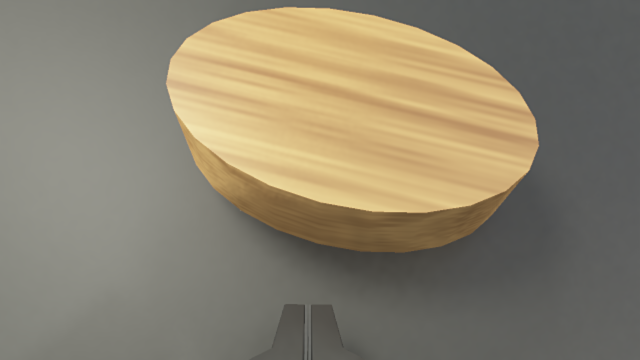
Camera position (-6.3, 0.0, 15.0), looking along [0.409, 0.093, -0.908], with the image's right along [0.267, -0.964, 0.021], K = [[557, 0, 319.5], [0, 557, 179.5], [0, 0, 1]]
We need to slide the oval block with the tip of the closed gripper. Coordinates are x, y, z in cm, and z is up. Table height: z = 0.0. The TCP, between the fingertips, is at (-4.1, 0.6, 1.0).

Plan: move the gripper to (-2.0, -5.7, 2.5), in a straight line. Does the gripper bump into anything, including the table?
No.
